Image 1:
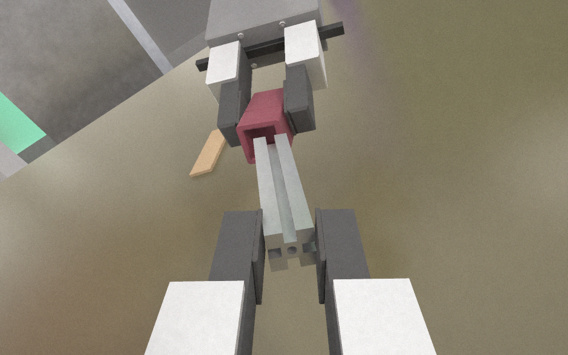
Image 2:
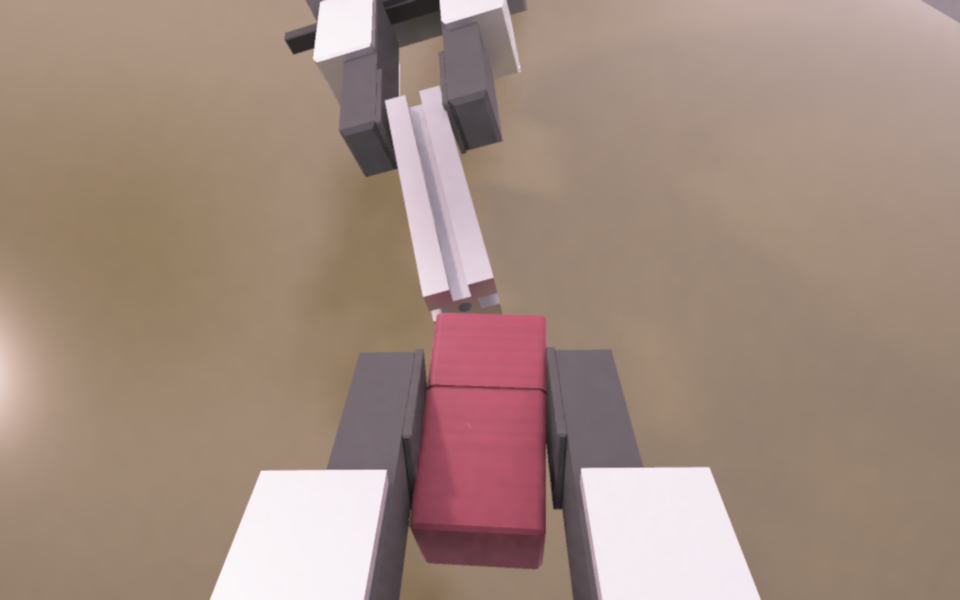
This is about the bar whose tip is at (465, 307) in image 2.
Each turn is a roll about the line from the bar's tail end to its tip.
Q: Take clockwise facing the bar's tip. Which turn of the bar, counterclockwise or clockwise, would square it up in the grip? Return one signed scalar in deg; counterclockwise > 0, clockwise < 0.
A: 5.5

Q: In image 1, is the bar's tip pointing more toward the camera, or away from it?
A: Away

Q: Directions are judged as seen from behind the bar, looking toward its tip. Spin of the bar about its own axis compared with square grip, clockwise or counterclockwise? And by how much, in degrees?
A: 5.5 degrees counterclockwise
